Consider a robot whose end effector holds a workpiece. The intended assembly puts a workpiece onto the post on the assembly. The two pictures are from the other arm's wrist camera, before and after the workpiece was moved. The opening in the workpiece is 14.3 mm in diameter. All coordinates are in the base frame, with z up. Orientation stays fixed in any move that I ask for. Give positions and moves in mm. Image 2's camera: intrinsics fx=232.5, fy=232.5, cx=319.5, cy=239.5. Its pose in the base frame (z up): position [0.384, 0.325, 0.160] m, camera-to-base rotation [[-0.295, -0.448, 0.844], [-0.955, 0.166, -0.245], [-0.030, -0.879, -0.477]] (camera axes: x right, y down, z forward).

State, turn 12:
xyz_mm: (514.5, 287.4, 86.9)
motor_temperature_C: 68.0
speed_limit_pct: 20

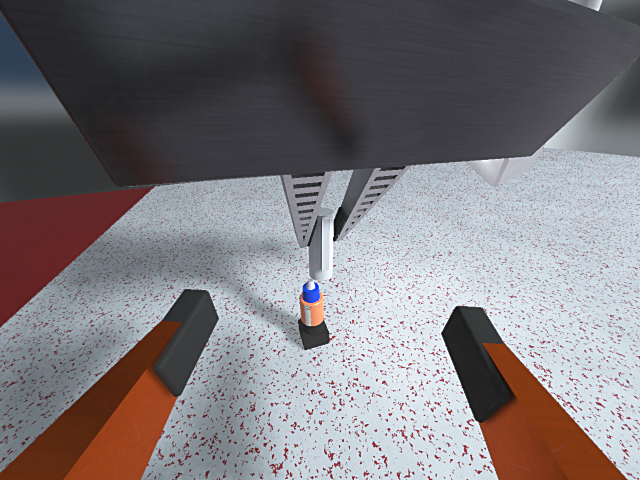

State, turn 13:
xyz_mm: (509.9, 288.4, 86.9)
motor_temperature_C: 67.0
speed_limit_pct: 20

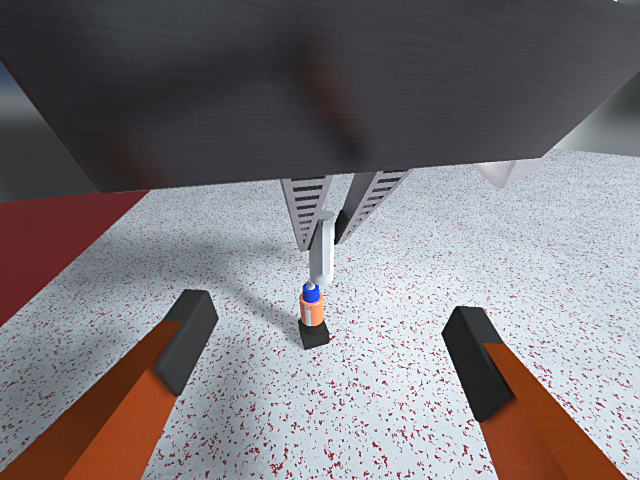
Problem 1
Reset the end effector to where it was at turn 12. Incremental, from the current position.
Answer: (4.6, -1.0, 0.0)
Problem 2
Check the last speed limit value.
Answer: 20%
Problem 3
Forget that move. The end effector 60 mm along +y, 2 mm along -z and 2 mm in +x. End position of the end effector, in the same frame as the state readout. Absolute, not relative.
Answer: (511.9, 348.4, 84.9)
